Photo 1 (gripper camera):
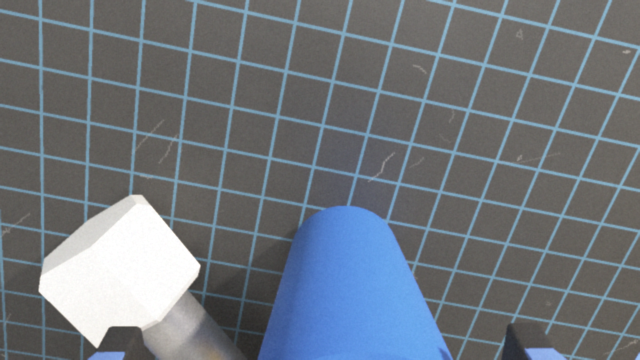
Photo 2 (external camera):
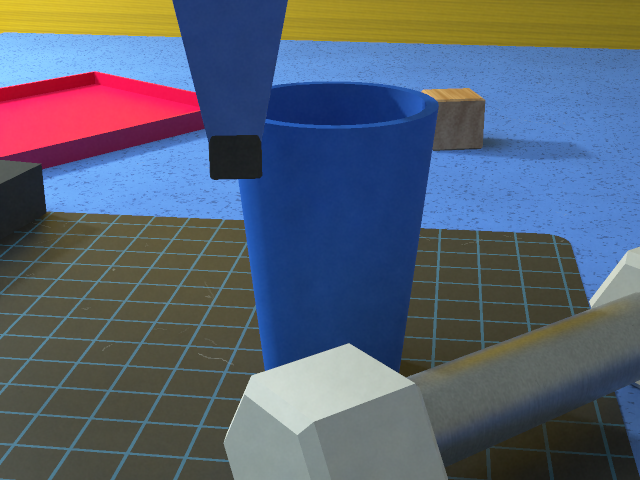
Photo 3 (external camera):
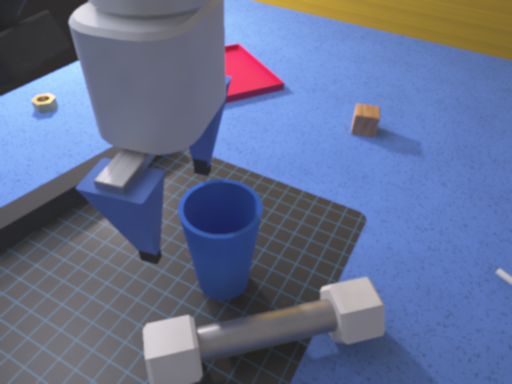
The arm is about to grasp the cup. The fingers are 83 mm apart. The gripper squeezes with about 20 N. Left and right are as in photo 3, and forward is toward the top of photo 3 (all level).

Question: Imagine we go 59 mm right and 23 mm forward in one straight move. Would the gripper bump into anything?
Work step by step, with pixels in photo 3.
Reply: Path of the gripper's tip: [179, 210] to [260, 191]
Height above the table: 83 mm to 83 mm
After 33 mm, a finger hits the cup at [209, 237].
Answer: Yes.
